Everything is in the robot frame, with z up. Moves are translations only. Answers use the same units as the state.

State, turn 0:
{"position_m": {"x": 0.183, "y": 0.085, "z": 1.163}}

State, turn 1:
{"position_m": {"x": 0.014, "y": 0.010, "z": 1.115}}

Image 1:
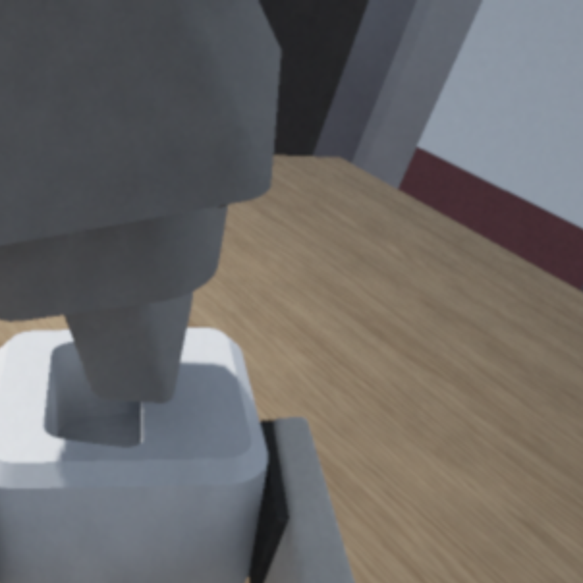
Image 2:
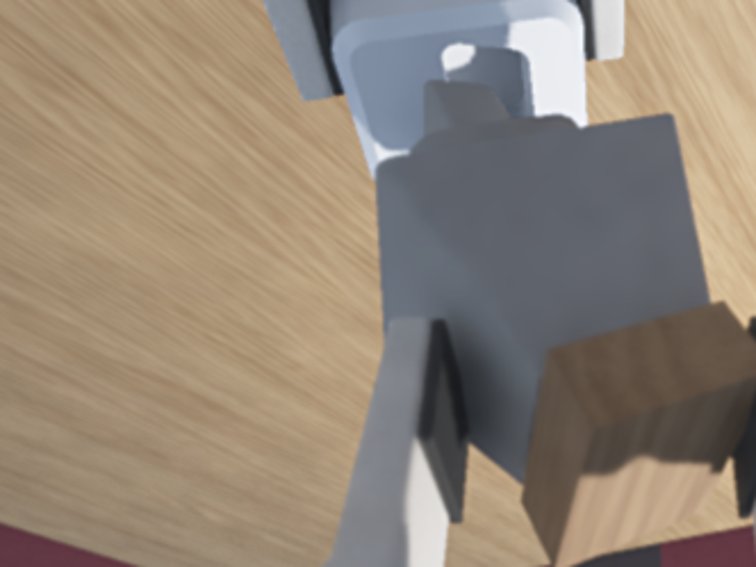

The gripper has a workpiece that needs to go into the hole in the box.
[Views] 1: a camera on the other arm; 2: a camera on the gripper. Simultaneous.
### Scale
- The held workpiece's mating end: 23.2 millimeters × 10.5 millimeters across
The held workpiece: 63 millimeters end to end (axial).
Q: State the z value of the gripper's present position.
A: 1.115 m
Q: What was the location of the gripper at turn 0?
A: {"x": 0.183, "y": 0.085, "z": 1.163}
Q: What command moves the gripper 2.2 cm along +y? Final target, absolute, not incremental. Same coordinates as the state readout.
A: {"x": 0.014, "y": 0.032, "z": 1.115}
